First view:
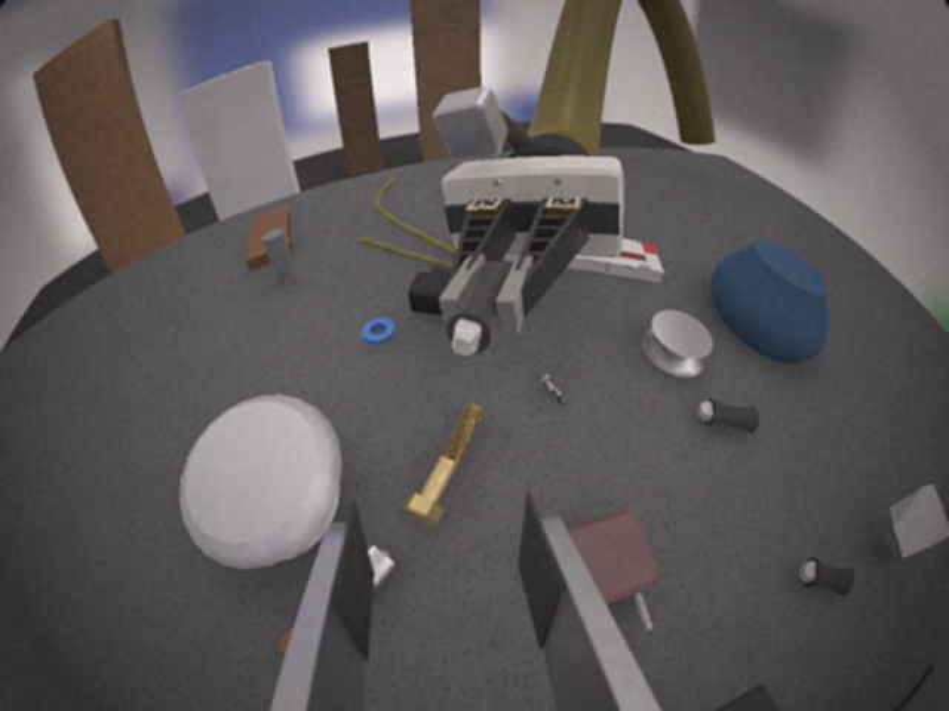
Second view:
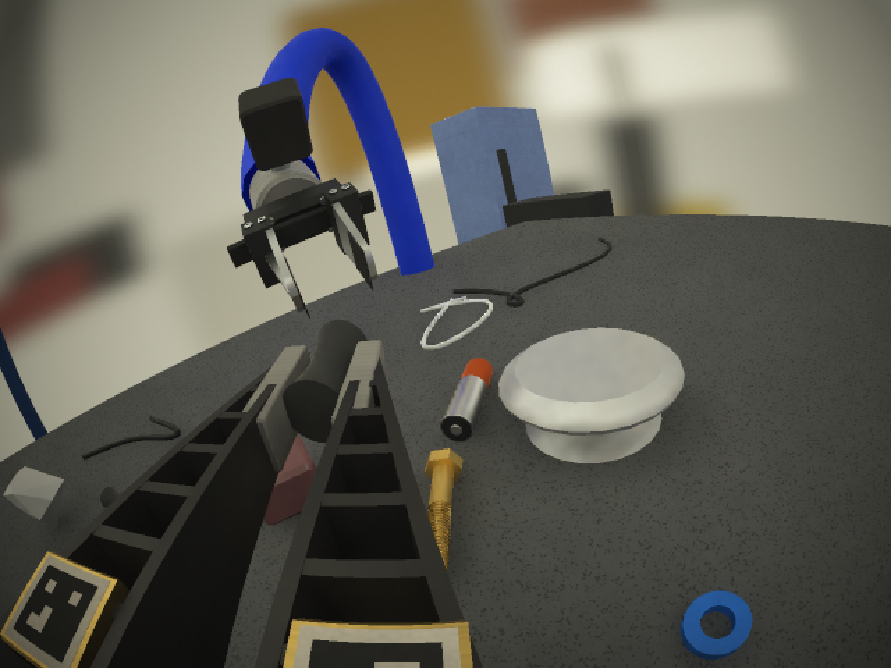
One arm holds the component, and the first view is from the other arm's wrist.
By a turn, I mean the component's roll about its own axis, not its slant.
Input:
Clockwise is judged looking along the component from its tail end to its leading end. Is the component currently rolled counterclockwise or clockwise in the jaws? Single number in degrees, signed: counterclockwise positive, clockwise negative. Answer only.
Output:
+19

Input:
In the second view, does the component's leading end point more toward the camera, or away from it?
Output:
away
